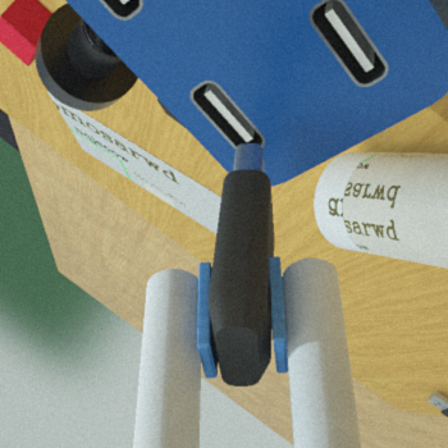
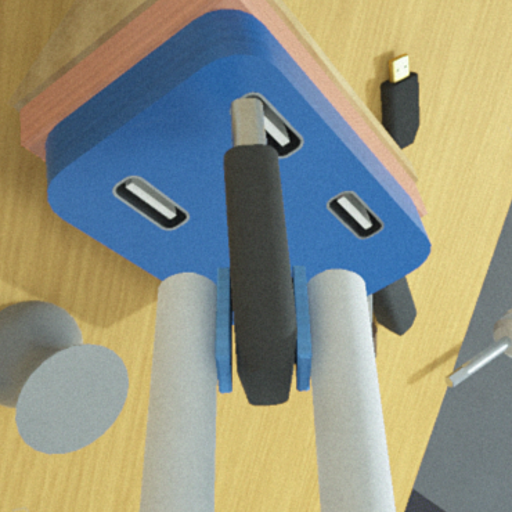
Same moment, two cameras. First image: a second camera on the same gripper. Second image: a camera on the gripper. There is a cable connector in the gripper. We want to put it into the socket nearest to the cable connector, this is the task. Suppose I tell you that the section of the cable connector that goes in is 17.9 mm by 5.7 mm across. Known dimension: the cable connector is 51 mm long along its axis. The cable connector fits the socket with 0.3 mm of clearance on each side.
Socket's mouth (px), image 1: (228, 119)
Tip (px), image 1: (251, 180)
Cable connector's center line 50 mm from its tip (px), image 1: (239, 353)
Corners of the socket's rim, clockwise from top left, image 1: (188, 94), (211, 79), (266, 142), (244, 155)
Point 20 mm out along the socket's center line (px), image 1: (210, 177)
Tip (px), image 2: (246, 132)
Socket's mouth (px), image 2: (267, 127)
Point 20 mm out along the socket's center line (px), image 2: (289, 199)
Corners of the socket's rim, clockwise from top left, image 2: (228, 109), (254, 91), (304, 143), (279, 159)
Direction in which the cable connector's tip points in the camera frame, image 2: [-0.08, -0.87, 0.49]
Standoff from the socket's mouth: 9.9 mm
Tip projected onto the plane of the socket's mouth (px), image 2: (237, 97)
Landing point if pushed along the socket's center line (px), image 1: (258, 152)
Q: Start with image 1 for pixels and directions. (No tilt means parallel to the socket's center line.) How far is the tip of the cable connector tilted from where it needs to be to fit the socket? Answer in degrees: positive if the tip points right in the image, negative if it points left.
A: -4.8°
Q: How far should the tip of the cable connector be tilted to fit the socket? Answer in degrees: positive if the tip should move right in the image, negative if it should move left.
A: +4.8°
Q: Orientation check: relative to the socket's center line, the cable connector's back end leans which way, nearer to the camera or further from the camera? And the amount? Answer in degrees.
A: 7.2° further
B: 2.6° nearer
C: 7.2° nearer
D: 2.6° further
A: C
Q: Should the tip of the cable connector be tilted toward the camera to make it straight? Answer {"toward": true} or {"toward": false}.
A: {"toward": true}
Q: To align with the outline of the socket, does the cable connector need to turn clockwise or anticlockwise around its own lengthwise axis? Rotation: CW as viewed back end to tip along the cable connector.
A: Anticlockwise
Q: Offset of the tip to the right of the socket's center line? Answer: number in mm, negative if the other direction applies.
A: 8.2
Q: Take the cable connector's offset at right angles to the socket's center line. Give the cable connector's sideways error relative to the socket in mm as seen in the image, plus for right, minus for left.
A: +8.2 mm
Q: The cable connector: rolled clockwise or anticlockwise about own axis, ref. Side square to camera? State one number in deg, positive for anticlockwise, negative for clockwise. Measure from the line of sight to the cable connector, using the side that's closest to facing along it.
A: 7.9
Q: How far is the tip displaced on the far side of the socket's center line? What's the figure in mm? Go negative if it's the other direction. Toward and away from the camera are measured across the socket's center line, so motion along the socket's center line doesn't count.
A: 6.1
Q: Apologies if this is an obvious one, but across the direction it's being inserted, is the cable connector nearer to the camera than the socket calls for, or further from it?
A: further
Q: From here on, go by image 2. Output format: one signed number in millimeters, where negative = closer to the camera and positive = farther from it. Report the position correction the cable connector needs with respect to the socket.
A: 9.3
